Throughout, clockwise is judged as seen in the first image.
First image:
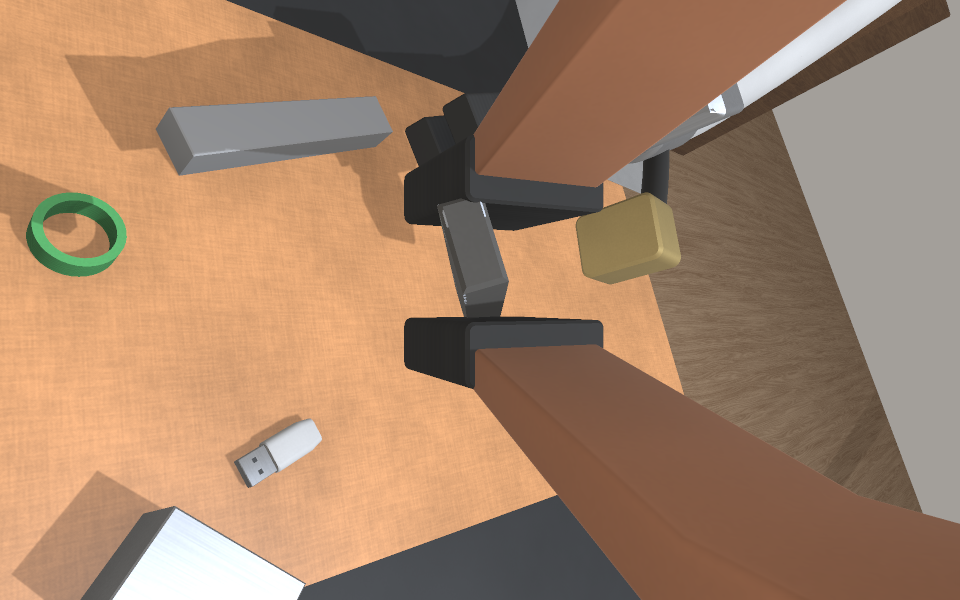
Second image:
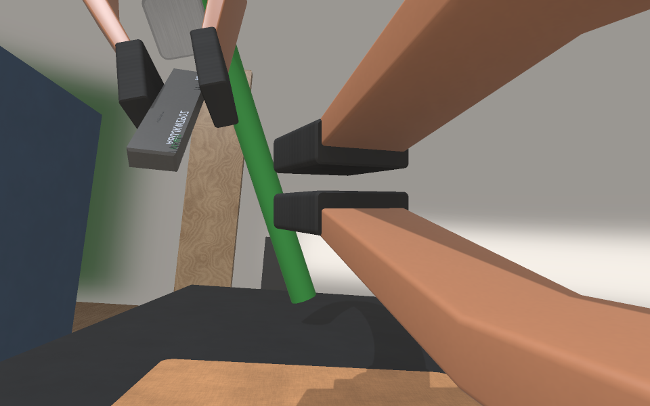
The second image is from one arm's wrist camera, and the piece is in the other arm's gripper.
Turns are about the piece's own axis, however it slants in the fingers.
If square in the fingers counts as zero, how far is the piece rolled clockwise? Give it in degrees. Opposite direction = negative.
-16

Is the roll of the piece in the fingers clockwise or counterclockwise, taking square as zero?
counterclockwise

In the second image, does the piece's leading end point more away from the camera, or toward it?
toward
